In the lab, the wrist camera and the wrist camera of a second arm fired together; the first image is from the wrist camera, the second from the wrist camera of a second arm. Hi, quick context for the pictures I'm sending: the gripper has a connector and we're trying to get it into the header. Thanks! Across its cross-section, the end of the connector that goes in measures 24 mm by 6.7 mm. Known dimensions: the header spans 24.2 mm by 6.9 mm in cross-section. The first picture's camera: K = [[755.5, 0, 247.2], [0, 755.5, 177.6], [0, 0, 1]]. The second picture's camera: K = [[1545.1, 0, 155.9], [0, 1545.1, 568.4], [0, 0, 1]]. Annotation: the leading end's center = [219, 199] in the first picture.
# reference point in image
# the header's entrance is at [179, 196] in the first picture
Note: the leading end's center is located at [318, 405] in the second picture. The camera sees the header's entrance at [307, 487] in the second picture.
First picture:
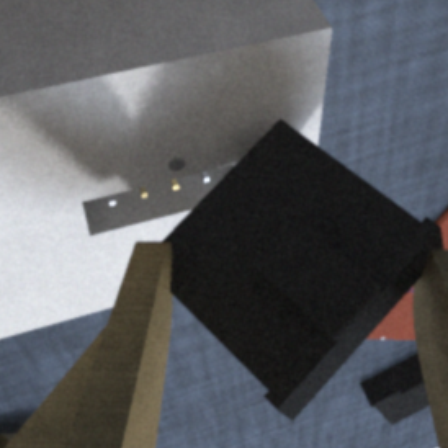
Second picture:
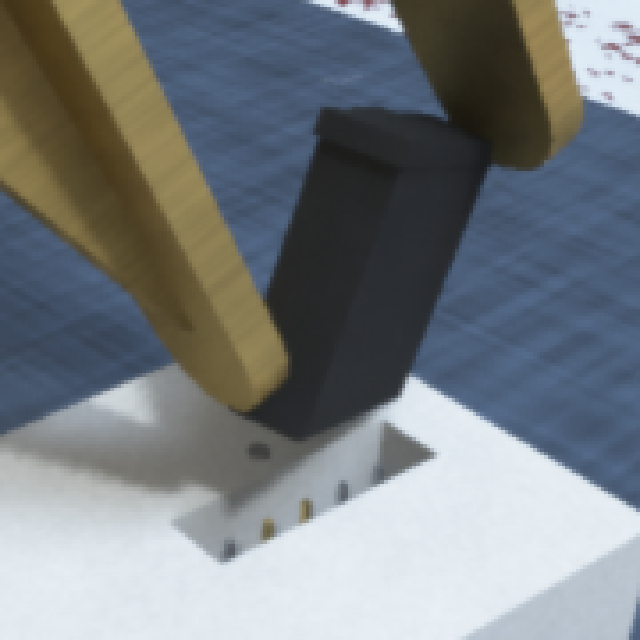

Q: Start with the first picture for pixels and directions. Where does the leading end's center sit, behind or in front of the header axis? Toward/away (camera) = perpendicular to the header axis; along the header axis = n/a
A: in front
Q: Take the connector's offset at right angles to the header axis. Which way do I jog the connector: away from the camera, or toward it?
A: away
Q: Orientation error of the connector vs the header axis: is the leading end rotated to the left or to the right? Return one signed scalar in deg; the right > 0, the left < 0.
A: -23
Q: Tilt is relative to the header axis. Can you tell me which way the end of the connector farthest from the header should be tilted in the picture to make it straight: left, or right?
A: Left
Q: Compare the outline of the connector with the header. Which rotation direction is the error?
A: Counterclockwise
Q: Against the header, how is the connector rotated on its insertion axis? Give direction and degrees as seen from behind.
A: Anticlockwise 22°
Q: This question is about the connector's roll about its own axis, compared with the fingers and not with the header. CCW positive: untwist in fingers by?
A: -23°
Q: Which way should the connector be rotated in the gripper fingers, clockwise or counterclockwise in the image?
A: Clockwise
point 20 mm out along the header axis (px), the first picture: [227, 325]
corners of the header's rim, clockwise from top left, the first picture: [81, 201], [268, 155], [266, 190], [89, 236]
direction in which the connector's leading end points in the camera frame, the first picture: [-0.67, -0.55, 0.49]
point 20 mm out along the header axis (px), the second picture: [321, 274]
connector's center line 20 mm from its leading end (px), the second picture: [402, 174]
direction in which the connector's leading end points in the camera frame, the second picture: [-0.29, 0.87, 0.39]
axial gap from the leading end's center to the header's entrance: 0.0049 m
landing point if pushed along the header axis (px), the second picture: [315, 452]
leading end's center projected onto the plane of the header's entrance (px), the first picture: [207, 171]
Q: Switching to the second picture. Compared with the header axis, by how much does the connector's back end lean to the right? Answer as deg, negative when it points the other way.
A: 16
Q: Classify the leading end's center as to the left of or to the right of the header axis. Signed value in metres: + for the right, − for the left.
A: 0.0005
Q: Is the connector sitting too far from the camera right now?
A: Yes
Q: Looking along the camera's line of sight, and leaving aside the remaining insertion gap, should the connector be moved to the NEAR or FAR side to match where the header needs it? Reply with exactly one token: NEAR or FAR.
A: NEAR
